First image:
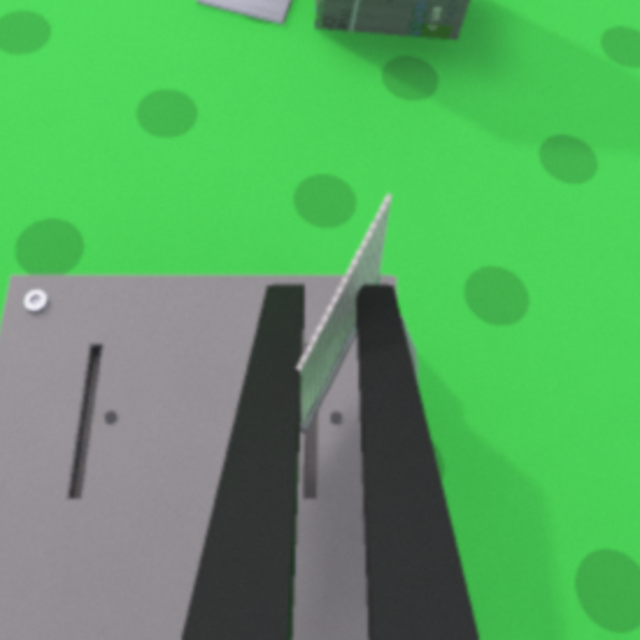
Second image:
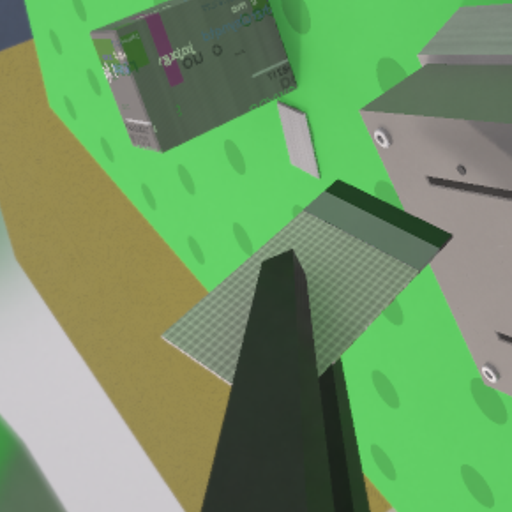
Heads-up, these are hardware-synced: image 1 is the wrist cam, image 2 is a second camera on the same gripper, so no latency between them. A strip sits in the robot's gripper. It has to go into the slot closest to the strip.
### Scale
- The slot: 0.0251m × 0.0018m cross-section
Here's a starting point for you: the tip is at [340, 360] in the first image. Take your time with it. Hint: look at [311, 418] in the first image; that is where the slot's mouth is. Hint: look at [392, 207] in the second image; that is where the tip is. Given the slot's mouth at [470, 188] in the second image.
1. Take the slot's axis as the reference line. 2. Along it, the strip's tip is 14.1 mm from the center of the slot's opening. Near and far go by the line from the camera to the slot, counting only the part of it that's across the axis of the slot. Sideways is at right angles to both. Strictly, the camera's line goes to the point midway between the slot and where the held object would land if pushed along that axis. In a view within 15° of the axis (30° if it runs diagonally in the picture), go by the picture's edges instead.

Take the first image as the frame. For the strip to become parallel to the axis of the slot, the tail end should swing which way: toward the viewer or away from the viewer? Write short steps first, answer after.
If it were straight, the strip would be seen about 25° from end-on
It's seen about 12° from end-on
Its tail end leans 25 - 12 = 13° toward the viewer, so its tip points away from the viewer
So: Away
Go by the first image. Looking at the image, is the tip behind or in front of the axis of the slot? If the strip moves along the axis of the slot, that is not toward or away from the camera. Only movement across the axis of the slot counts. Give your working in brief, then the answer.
The first image: tip at [340, 360], slot at [311, 418]
The second image: tip at [392, 207], slot at [470, 188]
Let g be the gap along the axis, d the offset away from the first image's camera, and s the offset to the right in the first image
s ≈ 4.6 mm
In the first image it looks 8.3 mm out along the axis: 0.38 g + 0.92 d - 0.03 s = 8.3
In the second image it looks 12.6 mm out along the axis: 0.87 g + 0.43 d - 0.24 s = 12.6
Solving: g = 14.1 mm, d = 3.3 mm
So: Behind
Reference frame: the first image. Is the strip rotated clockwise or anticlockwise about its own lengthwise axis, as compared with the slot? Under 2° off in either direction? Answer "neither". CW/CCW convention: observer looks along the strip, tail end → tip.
Clockwise
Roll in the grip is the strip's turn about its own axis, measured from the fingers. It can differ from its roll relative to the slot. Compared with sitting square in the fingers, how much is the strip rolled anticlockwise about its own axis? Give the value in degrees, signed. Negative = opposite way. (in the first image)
-27
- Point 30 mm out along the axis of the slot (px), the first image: [309, 333]
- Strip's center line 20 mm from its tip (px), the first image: [342, 328]
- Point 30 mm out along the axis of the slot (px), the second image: [346, 286]
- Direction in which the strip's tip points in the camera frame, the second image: [0.64, -0.46, 0.62]
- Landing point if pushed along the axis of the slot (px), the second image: [449, 164]
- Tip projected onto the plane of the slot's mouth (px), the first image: [339, 398]
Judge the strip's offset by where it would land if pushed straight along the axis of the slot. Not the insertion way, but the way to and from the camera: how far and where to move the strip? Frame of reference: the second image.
0.9 mm closer to the camera
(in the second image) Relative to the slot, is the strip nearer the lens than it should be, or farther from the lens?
Farther
